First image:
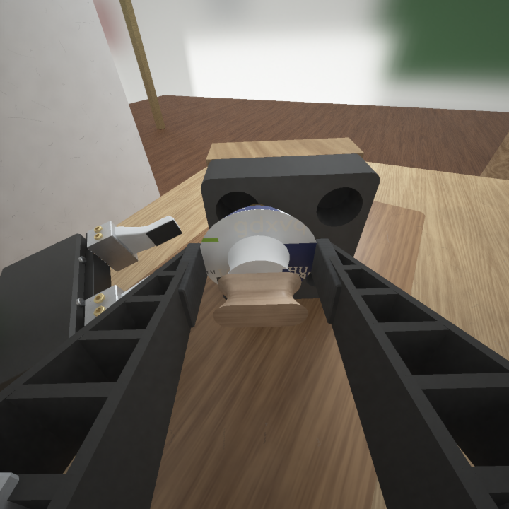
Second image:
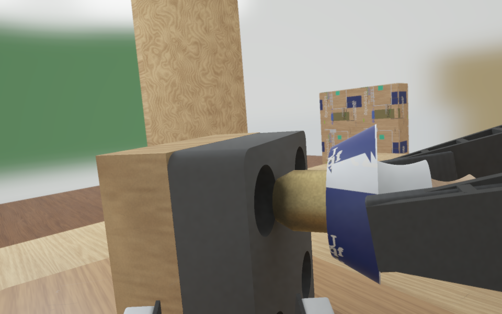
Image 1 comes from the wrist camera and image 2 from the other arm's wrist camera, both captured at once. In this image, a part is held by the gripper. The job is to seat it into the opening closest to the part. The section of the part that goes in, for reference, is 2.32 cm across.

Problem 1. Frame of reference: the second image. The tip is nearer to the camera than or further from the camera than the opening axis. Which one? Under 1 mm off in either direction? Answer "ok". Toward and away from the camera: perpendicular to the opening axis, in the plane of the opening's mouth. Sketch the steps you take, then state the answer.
The second image: tip at [278, 199], opening at [266, 200]
The first image: tip at [257, 216], opening at [238, 211]
Let g be the gap along the axis, d the offset away from the second image's camera, and s the offset downward in the second image
s ≈ -0.3 mm
In the second image it looks 4.8 mm out along the axis: 0.95 g + 0.32 d = 4.8
In the first image it looks 11.1 mm across the axis (right is positive): 0.99 d - 0.12 s = 11.1
Solving: g = 1.3 mm, d = 11.2 mm
Answer: further
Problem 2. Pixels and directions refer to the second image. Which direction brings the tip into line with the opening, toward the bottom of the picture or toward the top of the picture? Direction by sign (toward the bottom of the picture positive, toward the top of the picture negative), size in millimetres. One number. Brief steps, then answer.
Tip at [278, 199], opening at [266, 200]
Gap along the axis ≈ 1.3 mm
Pushed straight in, it lands at [275, 199]
Its miss has a component of 0.7 px toward the top of the picture
Scale that way ≈ 2.67 px/mm
Offset = 0.7 / 2.67 = 0.3 mm
Answer: 0.3
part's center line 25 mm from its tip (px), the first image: [258, 244]
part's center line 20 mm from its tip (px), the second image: [330, 201]
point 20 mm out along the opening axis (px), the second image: [322, 201]
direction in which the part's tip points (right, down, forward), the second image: [-0.93, 0.03, 0.36]
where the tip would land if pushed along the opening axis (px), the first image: [257, 215]
